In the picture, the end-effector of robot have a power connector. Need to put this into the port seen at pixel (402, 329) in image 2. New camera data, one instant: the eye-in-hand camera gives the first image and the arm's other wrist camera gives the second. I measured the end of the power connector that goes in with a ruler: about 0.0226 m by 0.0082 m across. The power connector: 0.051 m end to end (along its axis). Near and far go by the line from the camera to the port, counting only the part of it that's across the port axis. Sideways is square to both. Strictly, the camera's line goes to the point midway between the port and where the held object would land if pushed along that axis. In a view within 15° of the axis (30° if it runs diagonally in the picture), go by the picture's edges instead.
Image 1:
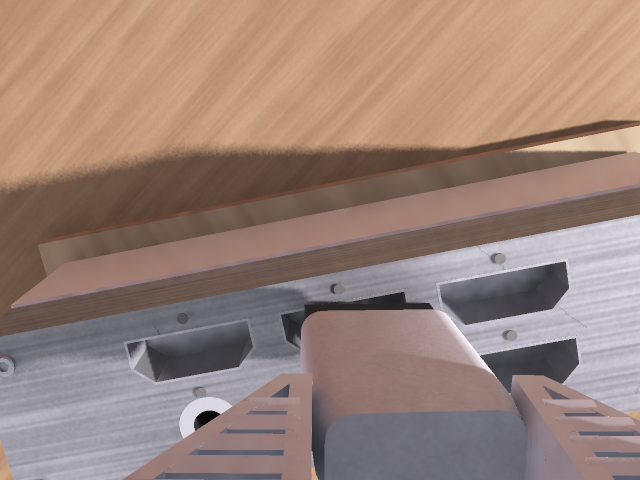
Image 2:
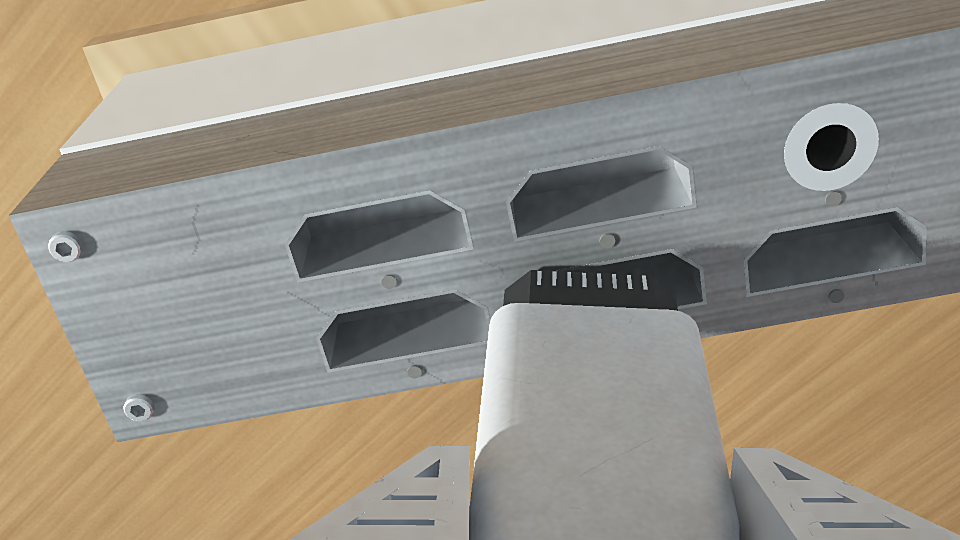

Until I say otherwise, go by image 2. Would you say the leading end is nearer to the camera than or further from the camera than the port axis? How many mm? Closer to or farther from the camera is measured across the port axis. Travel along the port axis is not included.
Nearer, 3.8 mm

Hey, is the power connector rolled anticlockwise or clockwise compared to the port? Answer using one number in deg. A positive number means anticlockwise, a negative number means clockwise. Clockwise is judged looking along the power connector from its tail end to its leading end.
-12.1

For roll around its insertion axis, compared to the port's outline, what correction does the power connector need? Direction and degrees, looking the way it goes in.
Counterclockwise 12.1°

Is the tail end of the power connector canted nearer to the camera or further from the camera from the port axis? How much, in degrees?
Further, 1.2°

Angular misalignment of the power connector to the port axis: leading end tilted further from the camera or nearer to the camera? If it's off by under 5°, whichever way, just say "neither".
neither
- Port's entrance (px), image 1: (505, 295)
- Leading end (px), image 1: (366, 325)
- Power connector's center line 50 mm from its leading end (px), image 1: (424, 459)
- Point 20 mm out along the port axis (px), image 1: (533, 334)
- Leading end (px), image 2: (589, 297)
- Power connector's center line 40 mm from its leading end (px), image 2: (599, 513)
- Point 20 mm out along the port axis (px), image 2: (395, 420)
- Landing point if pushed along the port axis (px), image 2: (588, 293)
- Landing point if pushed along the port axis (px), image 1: (366, 322)

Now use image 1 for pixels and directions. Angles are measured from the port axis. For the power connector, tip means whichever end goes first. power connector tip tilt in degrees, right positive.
-5.4
